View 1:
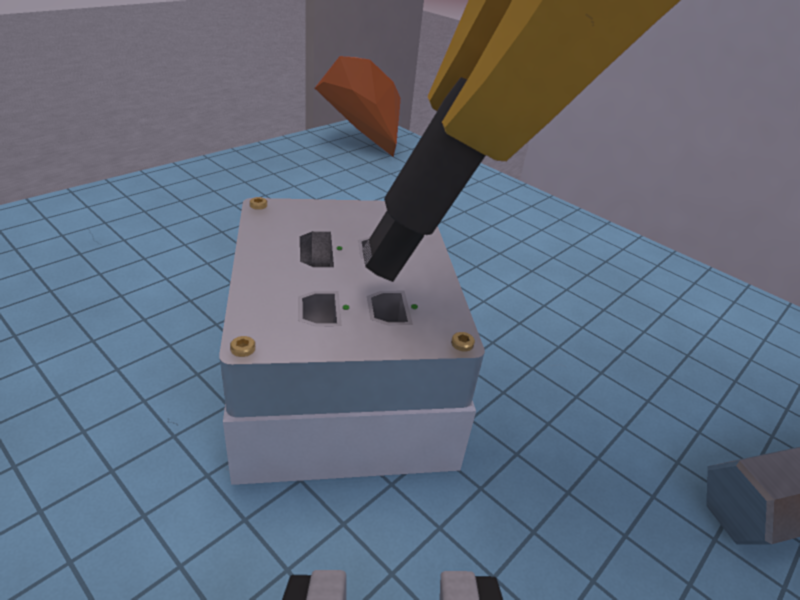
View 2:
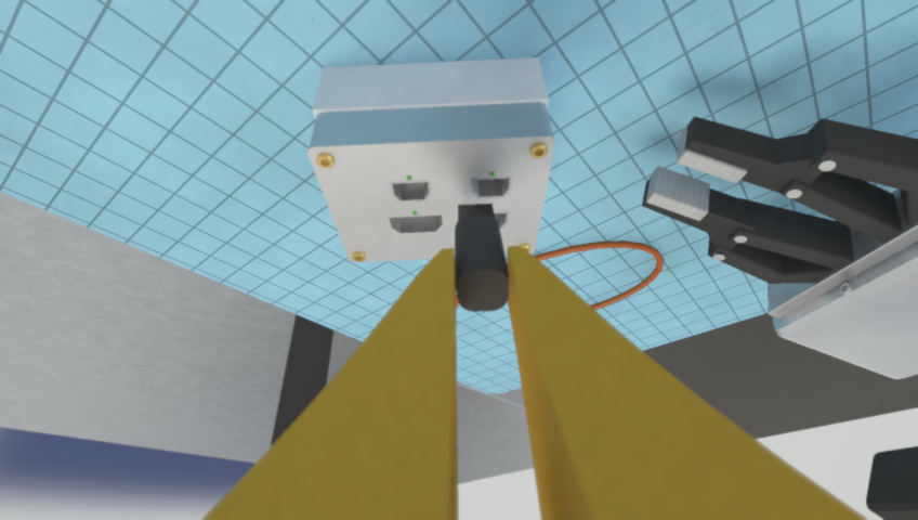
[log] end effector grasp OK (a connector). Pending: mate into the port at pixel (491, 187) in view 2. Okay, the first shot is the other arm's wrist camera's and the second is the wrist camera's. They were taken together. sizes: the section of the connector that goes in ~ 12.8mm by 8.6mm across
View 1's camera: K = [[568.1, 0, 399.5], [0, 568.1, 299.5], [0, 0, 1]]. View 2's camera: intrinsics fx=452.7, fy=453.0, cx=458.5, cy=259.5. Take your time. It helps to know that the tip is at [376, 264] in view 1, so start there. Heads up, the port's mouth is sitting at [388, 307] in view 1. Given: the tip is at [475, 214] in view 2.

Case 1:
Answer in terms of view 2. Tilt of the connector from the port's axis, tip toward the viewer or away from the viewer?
Away
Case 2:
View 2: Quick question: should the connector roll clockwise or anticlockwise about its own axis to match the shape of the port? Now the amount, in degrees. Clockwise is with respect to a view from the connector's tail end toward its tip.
0°
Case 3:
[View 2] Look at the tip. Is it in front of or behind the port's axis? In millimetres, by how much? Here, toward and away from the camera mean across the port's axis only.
2.8 mm behind
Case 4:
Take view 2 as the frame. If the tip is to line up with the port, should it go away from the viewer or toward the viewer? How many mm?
2.8 mm toward
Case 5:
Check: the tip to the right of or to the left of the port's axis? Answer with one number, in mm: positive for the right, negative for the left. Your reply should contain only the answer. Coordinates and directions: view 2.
-7.1
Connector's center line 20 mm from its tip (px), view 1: [413, 207]
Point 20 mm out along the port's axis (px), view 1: [395, 247]
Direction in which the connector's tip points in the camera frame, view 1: [-0.51, 0.73, 0.46]
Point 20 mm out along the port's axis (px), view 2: [495, 228]
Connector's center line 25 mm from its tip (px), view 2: [478, 244]
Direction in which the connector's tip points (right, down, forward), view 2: [-0.01, -0.48, 0.88]
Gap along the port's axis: 10.1 mm
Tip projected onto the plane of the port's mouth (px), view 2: [473, 194]
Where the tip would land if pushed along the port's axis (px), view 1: [374, 293]
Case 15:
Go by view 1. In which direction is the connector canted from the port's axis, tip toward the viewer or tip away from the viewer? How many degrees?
6° toward
